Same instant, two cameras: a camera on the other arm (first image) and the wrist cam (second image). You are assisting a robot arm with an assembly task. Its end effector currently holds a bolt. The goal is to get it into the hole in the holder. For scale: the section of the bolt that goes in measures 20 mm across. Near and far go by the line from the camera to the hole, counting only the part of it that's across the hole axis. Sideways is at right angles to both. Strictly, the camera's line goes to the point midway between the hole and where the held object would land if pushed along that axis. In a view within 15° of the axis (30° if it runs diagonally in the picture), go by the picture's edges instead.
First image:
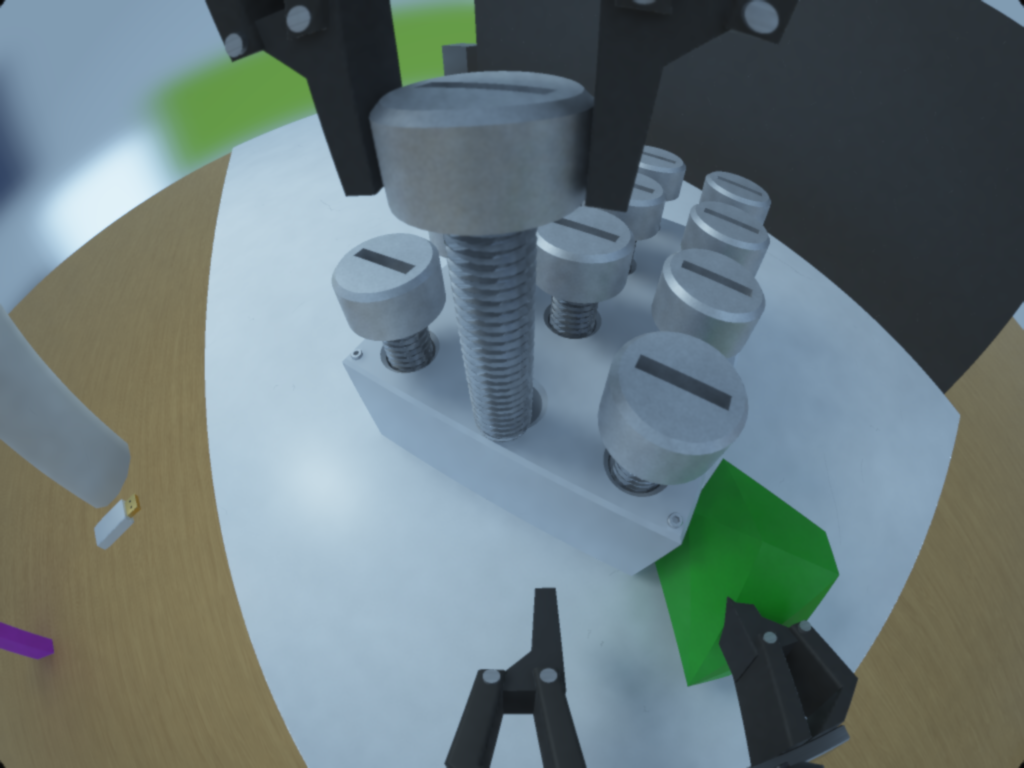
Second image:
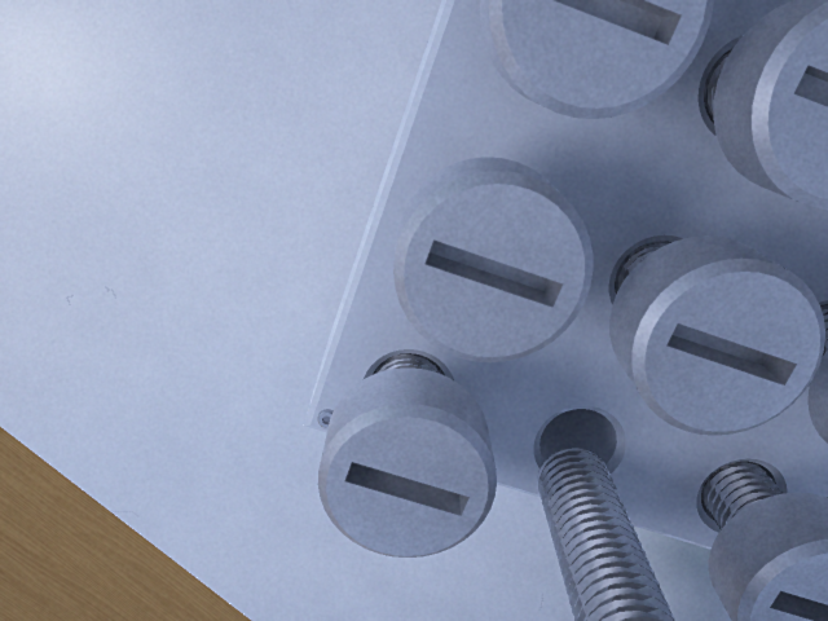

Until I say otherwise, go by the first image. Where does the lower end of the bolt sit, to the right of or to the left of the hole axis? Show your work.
Tip at (503, 418), hole at (513, 400)
Gap along the axis ≈ 1.1 mm
Pushed straight in, it lands at (503, 419)
Its miss has a component of 10.9 px to the left
Scale that way ≈ 2.81 px/mm
Offset = 10.9 / 2.81 = 3.9 mm
Answer: Left

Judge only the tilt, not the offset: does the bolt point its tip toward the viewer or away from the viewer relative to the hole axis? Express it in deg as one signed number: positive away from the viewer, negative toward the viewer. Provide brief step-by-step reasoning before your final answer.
If it were straight, the bolt would be seen about 32° from end-on
It's seen about 31° from end-on
Its rear end leans 32 - 31 = 1° toward the viewer, so its tip points away from the viewer
Answer: 1

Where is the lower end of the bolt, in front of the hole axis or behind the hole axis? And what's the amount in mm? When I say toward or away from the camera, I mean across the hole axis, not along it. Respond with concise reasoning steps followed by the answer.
The first image: tip at (503, 418), hole at (513, 400)
The second image: tip at (571, 476), hole at (579, 446)
Let g be the gap along the axis, d the offset away from the first image's camera, and s the offset to the right in the first image
s ≈ -3.9 mm
In the first image it looks -6.1 mm out along the axis: 0.56 g + 0.83 d + 0.02 s = -6.1
In the second image it looks 6.7 mm out along the axis: 0.54 g - 0.83 d + 0.14 s = 6.7
Solving: g = 1.1 mm, d = -8.0 mm
Answer: In front, 8.0 mm
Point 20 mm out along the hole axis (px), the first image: (512, 365)
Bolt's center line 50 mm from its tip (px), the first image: (495, 313)
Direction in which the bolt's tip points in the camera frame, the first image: [0.02, 0.59, 0.81]
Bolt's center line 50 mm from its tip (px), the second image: (618, 607)
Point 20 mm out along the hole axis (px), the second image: (596, 488)
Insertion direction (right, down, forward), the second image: [0.00, -0.34, 0.94]
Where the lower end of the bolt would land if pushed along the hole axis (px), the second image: (570, 474)

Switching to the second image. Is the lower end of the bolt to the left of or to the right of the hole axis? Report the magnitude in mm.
Left, 5.0 mm

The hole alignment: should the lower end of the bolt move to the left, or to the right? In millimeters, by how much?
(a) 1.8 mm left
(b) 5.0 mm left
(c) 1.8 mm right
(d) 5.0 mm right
d
